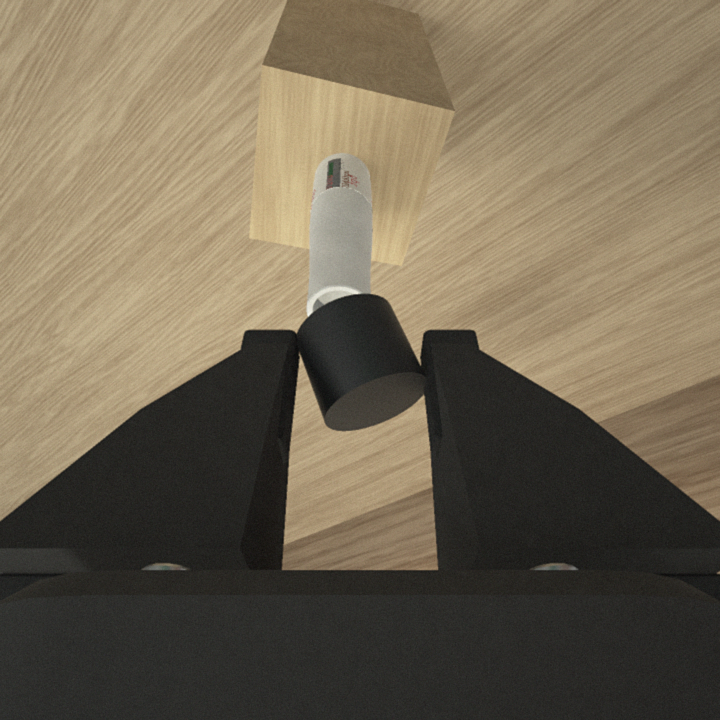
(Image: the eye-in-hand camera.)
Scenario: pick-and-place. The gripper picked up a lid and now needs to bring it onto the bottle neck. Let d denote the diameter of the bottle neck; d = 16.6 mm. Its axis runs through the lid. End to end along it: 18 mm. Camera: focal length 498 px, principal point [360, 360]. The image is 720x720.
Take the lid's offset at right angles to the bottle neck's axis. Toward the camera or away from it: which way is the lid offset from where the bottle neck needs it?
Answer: Toward
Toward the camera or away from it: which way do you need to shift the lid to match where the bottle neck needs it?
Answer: Away
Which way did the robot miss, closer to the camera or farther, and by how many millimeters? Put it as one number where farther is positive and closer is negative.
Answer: -17.8 mm
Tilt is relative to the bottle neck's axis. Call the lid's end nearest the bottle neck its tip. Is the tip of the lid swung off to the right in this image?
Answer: No.
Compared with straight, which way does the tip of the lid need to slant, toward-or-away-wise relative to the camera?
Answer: Away from the camera
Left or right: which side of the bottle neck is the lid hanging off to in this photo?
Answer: right
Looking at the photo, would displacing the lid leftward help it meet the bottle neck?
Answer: Yes
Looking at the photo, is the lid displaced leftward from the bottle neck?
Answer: No
